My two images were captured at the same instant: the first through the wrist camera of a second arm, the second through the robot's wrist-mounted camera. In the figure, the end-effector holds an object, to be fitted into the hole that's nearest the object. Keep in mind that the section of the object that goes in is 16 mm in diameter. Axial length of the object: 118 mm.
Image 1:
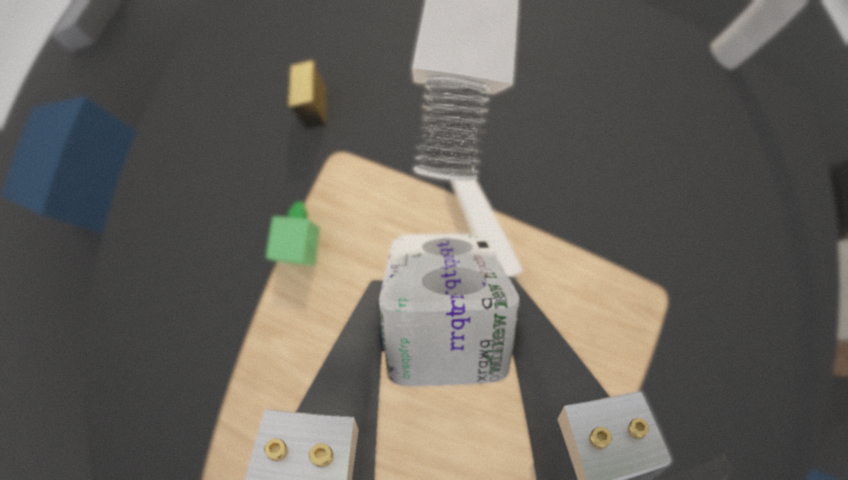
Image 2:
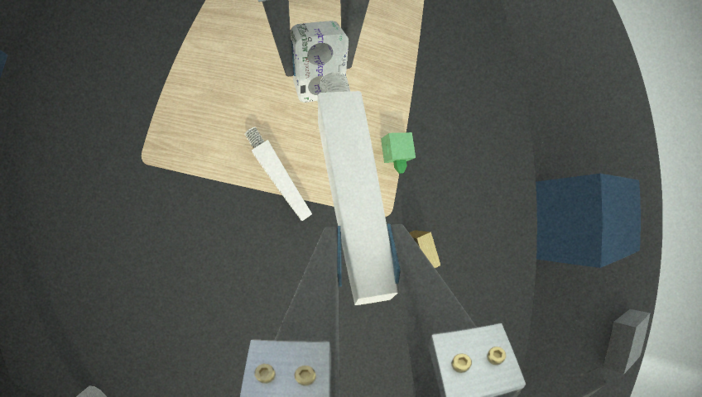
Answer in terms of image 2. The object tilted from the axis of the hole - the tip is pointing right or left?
right
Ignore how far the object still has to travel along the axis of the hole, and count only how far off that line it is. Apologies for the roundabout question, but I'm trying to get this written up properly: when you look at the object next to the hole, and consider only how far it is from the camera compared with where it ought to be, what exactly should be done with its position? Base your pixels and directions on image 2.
Move it closer to the camera
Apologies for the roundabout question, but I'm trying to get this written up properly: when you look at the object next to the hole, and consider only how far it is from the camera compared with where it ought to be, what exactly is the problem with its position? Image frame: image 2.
It's too far from the camera
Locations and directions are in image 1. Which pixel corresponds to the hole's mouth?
[454, 280]
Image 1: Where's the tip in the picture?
[445, 175]
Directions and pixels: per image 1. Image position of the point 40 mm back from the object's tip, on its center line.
[467, 16]
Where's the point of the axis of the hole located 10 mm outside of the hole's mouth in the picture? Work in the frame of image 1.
[454, 242]
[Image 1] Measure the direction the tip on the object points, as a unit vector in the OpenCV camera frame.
[-0.13, 0.94, 0.31]
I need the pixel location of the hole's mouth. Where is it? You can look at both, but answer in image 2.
[320, 54]
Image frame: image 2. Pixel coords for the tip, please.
[333, 82]
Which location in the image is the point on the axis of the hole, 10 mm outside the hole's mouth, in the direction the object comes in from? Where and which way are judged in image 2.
[324, 62]
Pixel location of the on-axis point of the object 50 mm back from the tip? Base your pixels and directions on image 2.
[346, 147]
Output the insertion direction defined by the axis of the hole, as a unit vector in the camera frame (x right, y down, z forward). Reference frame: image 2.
[-0.31, -0.83, 0.47]
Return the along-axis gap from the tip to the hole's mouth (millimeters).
25.5 mm
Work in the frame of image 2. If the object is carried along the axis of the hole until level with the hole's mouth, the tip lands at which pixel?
[323, 60]
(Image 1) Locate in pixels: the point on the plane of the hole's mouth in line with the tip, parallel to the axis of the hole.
[445, 272]
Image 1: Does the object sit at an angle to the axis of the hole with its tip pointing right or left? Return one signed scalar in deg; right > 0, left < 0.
-8.3
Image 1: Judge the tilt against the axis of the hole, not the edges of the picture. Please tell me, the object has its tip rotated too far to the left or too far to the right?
Too far to the left.
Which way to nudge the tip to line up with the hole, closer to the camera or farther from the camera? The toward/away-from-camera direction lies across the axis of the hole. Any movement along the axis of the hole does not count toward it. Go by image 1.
closer
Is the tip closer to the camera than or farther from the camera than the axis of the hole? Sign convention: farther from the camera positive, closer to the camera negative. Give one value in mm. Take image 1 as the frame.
4.6
